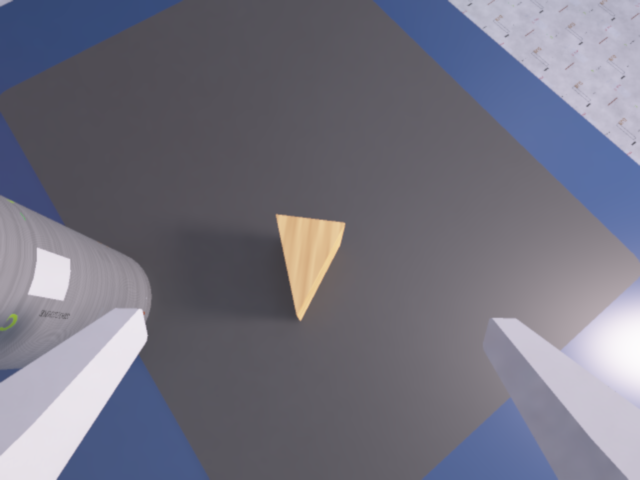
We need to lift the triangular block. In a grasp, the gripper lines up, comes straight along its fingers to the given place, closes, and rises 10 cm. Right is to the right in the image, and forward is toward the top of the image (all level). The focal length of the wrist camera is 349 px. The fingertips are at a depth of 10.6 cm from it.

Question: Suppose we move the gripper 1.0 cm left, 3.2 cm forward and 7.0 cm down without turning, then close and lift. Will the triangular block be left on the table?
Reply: No

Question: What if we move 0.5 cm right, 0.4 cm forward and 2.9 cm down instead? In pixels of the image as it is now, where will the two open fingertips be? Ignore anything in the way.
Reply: (194, 317) and (462, 324)

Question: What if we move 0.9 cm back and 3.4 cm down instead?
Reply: (182, 352) and (448, 359)
